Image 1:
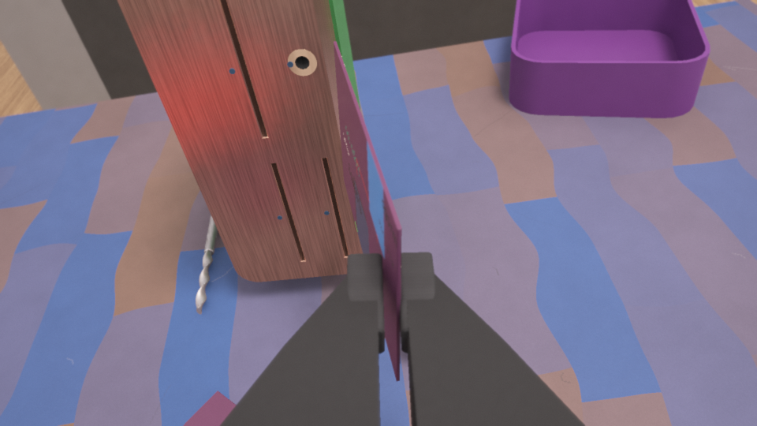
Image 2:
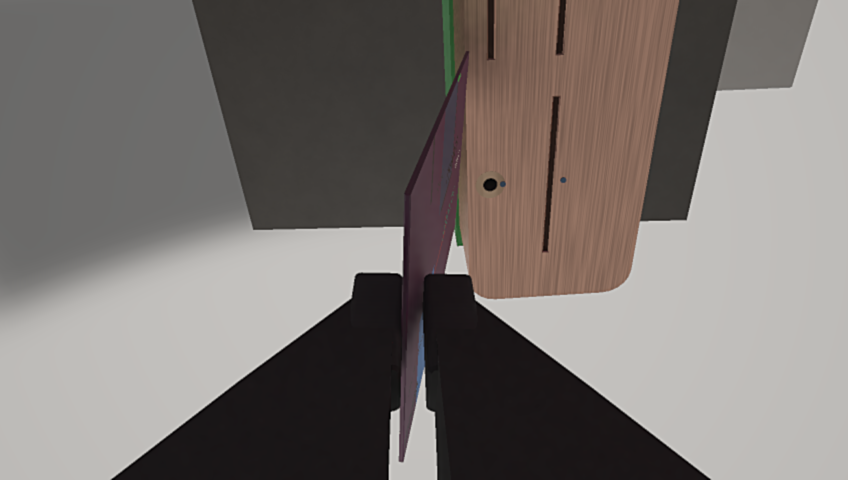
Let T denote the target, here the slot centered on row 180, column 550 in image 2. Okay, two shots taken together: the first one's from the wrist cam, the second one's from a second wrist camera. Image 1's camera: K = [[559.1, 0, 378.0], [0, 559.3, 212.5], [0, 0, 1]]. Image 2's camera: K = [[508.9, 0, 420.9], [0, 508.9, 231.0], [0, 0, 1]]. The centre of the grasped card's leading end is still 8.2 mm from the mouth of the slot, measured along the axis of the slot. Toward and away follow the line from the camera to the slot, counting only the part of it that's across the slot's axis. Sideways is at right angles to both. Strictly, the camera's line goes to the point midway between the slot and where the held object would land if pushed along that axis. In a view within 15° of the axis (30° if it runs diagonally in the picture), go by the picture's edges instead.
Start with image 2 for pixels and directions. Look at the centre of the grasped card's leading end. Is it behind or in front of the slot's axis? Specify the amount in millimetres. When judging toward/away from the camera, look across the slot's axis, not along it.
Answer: 27.2 mm in front

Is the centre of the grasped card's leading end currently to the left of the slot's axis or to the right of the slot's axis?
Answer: left

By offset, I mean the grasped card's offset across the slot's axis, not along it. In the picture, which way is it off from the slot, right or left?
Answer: left

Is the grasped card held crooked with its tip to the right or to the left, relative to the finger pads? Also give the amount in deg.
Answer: 11° right

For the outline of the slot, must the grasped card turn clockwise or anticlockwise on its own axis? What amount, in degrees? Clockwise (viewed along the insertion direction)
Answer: 6° anticlockwise

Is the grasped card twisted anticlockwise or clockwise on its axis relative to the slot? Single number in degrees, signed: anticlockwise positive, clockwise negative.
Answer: -6

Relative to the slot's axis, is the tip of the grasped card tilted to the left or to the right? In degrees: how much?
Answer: 10° right
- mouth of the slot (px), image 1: (244, 69)
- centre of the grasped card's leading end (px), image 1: (340, 117)
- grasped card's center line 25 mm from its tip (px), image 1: (352, 159)
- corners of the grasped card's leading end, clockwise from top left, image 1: (333, 45), (336, 45), (345, 176), (343, 177)
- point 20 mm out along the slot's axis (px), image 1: (233, 101)
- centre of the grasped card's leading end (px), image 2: (460, 146)
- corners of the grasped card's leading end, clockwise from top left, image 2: (465, 56), (469, 56), (455, 221), (452, 221)
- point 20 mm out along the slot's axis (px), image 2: (567, 209)
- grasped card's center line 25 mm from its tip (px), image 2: (450, 182)
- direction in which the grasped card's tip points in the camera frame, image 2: [0.16, -0.51, 0.85]
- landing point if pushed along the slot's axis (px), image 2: (457, 136)
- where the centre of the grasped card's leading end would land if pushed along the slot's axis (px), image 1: (341, 104)
